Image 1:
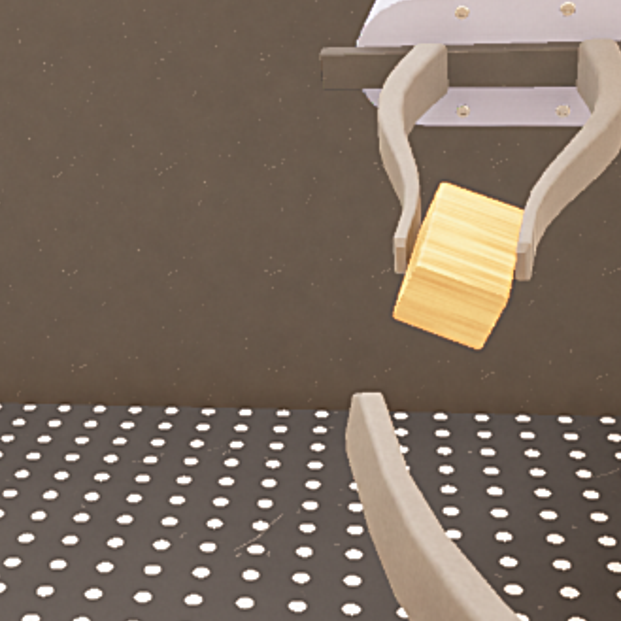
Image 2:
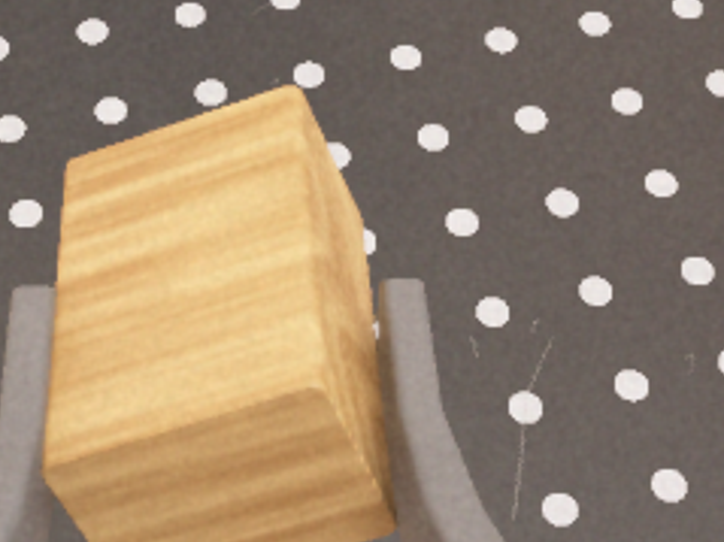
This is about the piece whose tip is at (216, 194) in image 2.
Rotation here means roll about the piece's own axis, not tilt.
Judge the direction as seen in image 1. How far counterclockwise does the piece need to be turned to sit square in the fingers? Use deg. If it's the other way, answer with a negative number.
22

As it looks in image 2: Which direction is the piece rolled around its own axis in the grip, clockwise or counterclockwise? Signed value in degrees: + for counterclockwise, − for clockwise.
22

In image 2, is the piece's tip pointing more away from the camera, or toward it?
Away

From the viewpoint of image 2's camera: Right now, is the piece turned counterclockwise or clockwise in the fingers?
Counterclockwise

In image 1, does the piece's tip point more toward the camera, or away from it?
Toward
